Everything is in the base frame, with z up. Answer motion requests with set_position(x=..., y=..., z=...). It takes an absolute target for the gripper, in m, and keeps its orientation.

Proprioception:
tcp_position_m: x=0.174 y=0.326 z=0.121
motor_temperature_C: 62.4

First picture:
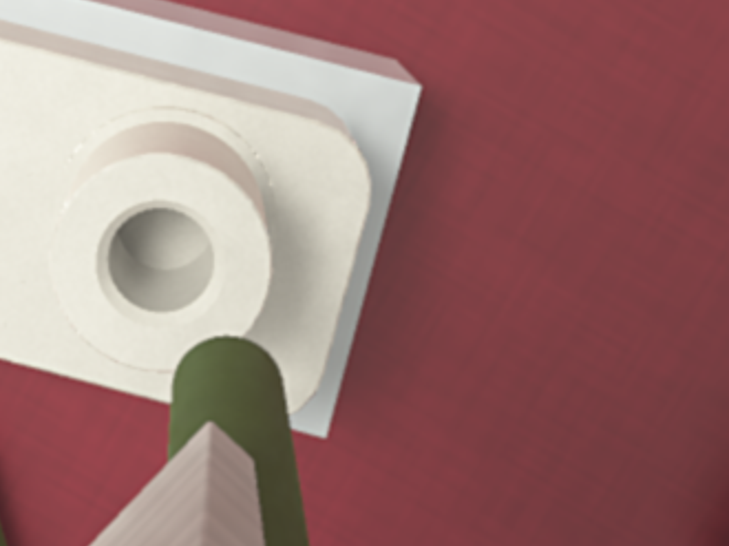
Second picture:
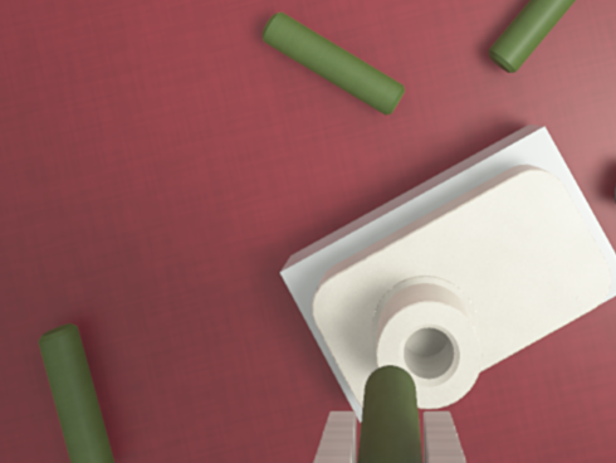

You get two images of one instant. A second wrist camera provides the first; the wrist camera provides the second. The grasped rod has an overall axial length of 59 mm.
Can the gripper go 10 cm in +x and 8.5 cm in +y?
set_position(x=0.274, y=0.411, z=0.121)
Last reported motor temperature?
62.4 C
